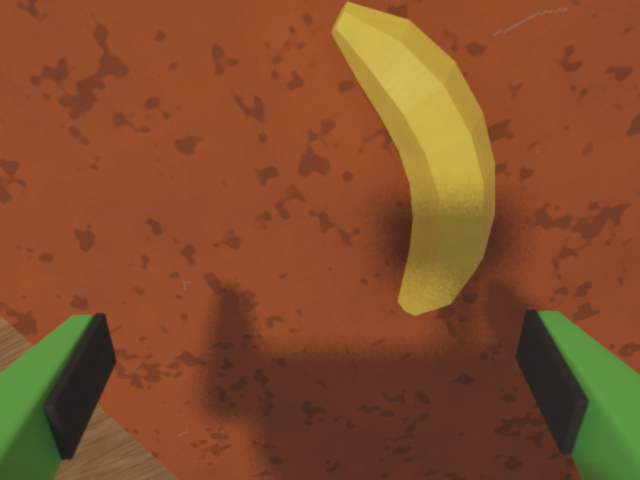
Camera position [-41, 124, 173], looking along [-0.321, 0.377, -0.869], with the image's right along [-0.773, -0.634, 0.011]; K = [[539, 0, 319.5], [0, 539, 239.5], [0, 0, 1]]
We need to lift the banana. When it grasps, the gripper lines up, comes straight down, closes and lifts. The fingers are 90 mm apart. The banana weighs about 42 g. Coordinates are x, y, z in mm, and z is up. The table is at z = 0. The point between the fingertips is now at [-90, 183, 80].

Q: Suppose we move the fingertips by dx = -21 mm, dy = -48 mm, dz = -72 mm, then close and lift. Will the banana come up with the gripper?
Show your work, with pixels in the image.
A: Open fingertips: [318, 128] and [604, 126]
Their height above the table: 9 mm
Way in: clear.
The fingers overlap it by 15 mm from their tips.
Width at the pads: 32 mm
Once gripped, the pads press on it about 5° from head-on.
Weight: about 42 g
Center of mass: [434, 177], 16 mm horizontally from the middle of where it's gripped
The pads can hold that.
Answer: Yes

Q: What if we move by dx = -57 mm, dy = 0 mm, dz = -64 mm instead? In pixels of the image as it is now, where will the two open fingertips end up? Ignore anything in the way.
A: [312, 298] and [563, 296]

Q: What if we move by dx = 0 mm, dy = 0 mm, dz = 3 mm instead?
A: [107, 346] and [524, 342]

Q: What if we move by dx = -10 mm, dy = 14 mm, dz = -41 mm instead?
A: [161, 292] and [460, 290]
